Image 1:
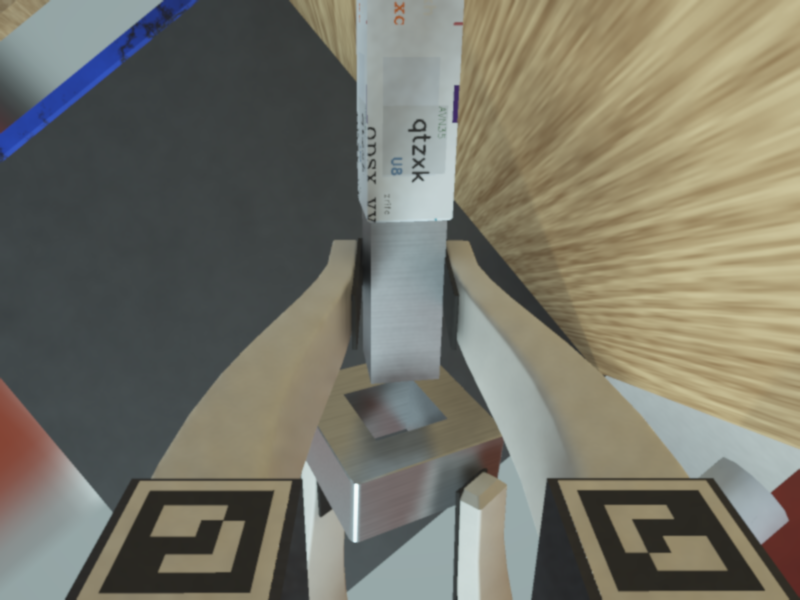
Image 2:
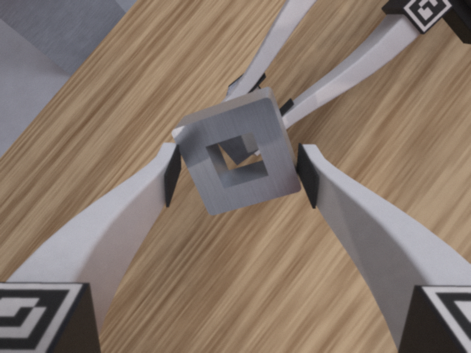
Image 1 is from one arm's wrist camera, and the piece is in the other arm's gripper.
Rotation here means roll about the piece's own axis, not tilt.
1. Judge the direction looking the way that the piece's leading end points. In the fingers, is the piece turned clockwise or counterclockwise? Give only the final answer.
Counterclockwise

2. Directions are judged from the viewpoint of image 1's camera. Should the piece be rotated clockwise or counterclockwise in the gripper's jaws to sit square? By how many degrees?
Counterclockwise, 21.9°

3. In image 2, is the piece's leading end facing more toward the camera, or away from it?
Away

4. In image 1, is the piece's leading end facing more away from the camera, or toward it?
Toward
